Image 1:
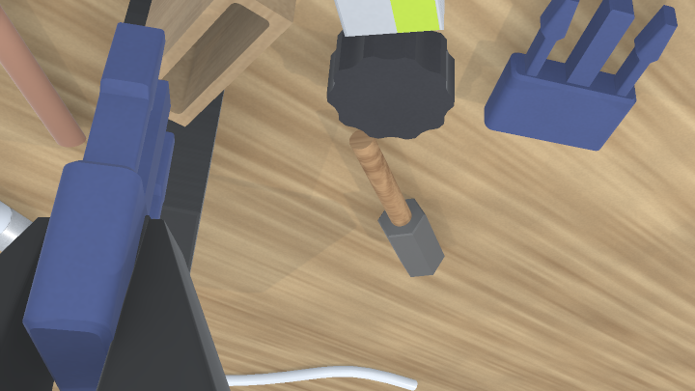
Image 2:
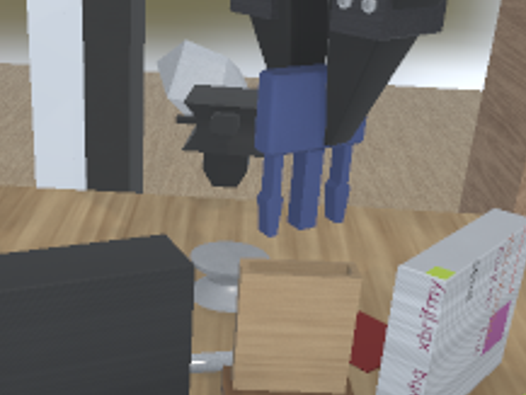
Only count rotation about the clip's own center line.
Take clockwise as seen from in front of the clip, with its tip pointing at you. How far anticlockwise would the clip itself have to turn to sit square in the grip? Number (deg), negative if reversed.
-13
